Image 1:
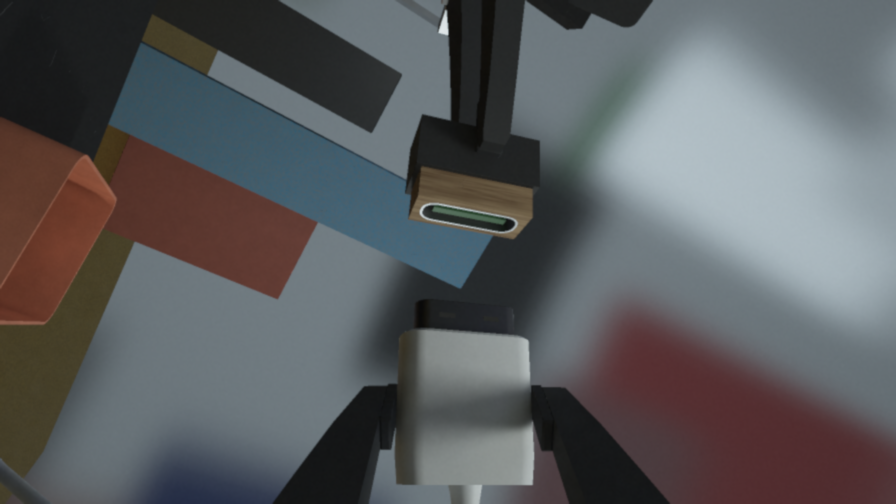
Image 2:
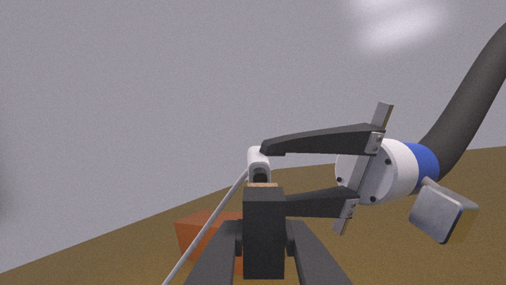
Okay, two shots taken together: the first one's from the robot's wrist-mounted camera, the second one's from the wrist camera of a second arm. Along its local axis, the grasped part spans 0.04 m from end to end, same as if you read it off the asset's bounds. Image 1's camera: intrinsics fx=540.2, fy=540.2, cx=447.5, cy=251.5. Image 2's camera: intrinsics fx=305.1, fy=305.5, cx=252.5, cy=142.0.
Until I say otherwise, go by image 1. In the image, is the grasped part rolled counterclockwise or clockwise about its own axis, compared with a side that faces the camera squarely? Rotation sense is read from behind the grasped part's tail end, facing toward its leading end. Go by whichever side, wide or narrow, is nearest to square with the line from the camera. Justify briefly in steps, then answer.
Across its leading end, its midline runs from [415, 302] to [510, 311]
Square to the camera, that would run from [413, 306] to [514, 306]
So it's rolled about 19° clockwise
Answer: clockwise

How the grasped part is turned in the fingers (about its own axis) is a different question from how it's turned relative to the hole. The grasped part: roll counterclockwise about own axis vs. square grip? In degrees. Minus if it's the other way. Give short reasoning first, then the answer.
Across its leading end, its midline runs from [415, 302] to [510, 311]
Square in the fingers, that would run from [413, 306] to [514, 307]
So it's rolled about 17° clockwise
Answer: -17

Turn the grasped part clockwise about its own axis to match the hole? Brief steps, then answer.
Across its leading end, its midline runs from [415, 302] to [510, 311]
Matched to the hole, that would run from [414, 302] to [511, 310]
So it's rolled about 2° clockwise
Answer: no

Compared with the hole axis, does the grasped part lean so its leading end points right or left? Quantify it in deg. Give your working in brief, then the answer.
Leading end at [464, 306]
30 mm back along its center line: [464, 435]
If it were straight, that would be at [456, 434]
The difference has a component of 7.9 px right
At about 4.48 px/mm, that's 7.9 / 4.48 = 1.8 mm
Its tail end leans asin(1.8 / 30) = 3° that way, so its leading end points left
Answer: left, 3°

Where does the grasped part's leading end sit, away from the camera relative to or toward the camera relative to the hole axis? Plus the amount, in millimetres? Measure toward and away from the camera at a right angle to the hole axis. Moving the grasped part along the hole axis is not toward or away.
0.0 mm

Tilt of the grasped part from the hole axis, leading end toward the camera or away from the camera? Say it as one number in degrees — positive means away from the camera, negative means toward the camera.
-3
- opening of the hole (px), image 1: [469, 218]
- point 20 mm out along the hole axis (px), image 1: [465, 288]
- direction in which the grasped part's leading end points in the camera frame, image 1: [0.01, -0.93, 0.38]
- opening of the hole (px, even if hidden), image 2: [262, 214]
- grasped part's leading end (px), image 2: [260, 193]
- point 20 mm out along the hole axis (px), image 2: [261, 197]
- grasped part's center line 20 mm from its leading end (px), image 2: [258, 179]
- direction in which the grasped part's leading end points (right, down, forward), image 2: [0.04, 0.28, -0.96]
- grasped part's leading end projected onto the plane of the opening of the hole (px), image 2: [262, 213]
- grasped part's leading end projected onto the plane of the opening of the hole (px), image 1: [469, 218]
